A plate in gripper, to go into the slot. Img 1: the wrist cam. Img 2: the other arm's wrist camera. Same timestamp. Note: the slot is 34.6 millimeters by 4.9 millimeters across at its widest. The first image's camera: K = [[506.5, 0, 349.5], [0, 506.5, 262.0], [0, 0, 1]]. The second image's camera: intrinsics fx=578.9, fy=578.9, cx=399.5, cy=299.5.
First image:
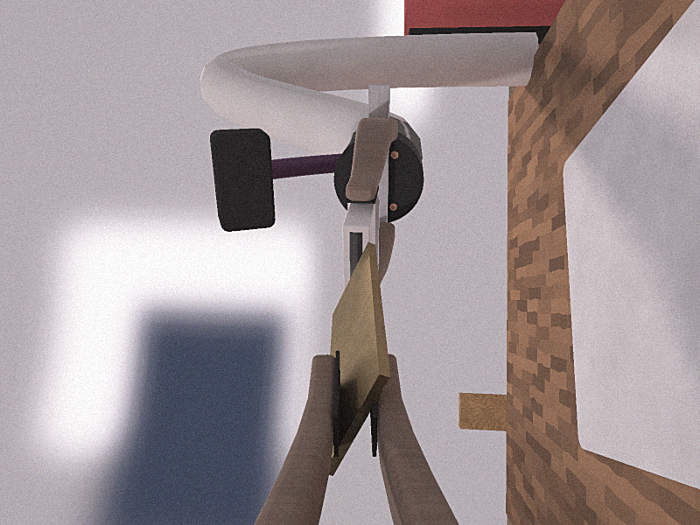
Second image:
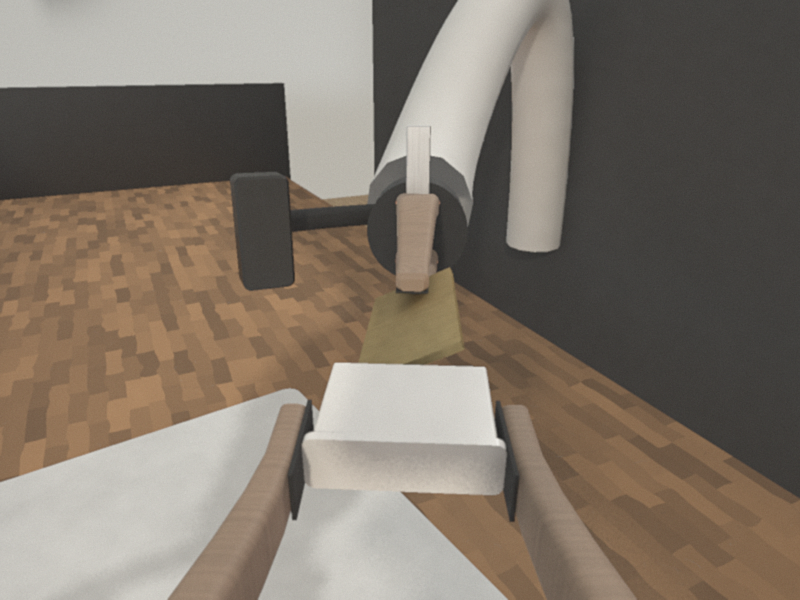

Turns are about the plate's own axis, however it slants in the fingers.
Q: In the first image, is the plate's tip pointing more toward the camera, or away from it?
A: away
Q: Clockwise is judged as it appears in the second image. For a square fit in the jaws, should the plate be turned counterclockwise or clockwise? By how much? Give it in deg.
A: clockwise, 24 degrees
